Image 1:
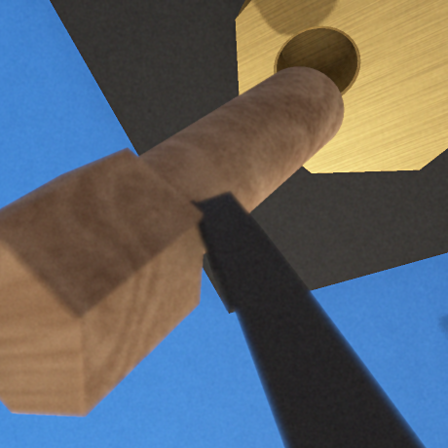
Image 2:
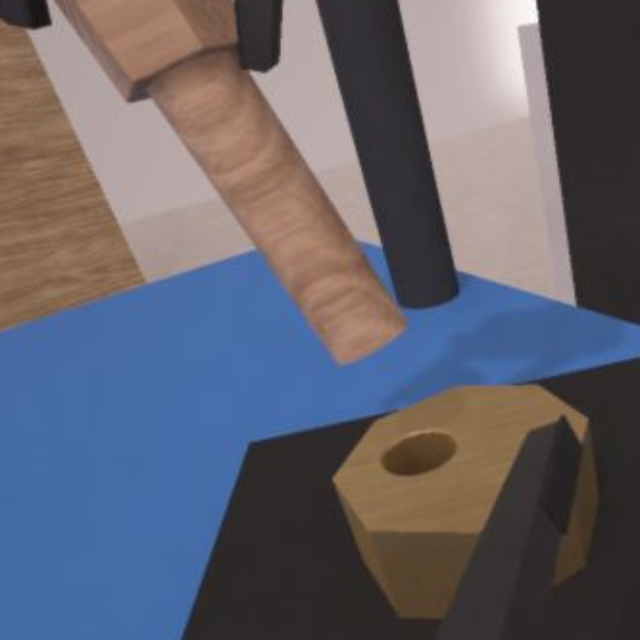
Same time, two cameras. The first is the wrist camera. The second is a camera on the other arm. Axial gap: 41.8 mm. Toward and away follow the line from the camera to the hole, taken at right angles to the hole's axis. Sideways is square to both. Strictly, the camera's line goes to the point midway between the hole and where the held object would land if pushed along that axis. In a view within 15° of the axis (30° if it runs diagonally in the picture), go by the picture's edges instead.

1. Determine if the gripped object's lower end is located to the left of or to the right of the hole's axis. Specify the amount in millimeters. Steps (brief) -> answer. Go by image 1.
Leading end at x=298, y=110, hole at x=316, y=67
Gap along the axis ≈ 41.8 mm
Pushed straight in, it lands at x=301, y=69
Its miss has a component of 13.9 px to the left
Scale that way ≈ 3.26 px/mm
Offset = 13.9 / 3.26 = 4.3 mm
Final answer: Left, 4.3 mm
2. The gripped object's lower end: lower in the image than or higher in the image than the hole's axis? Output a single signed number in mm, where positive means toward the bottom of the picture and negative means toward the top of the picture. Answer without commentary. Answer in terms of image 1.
1.4
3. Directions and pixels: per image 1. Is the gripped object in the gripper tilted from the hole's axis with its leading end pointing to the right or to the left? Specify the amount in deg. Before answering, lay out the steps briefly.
Leading end at x=298, y=110
50 mm back along its center line: x=211, y=173
If it were straight, that would be at x=292, y=184
The difference has a component of 81.7 px to the left
At about 4.79 px/mm, that's 81.7 / 4.79 = 17.1 mm
Its back end leans asin(17.1 / 50) = 20° that way, so its leading end points to the right
Final answer: Right, 20 degrees
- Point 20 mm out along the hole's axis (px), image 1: x=316, y=84
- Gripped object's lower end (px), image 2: x=373, y=342
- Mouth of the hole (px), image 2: x=419, y=451
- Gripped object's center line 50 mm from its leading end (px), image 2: x=272, y=191
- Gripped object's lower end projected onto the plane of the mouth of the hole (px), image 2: x=406, y=452
